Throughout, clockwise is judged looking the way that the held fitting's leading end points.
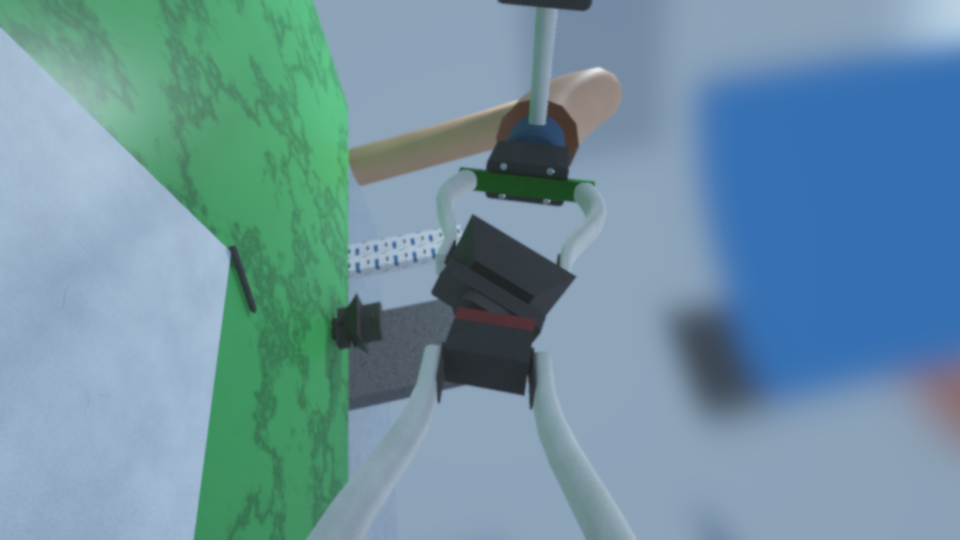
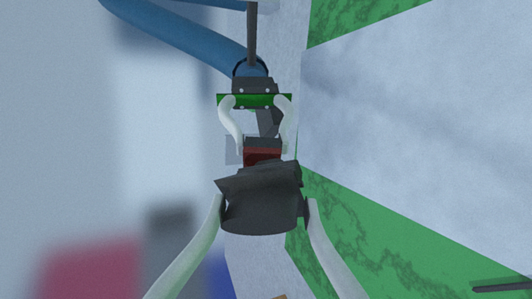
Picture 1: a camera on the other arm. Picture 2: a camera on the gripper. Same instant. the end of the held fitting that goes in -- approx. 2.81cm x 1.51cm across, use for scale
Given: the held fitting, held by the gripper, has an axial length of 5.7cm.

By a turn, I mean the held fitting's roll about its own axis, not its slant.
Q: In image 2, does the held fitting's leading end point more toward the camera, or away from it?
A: away

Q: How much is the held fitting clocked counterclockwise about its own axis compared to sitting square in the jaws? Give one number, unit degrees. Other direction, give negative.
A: 22.6
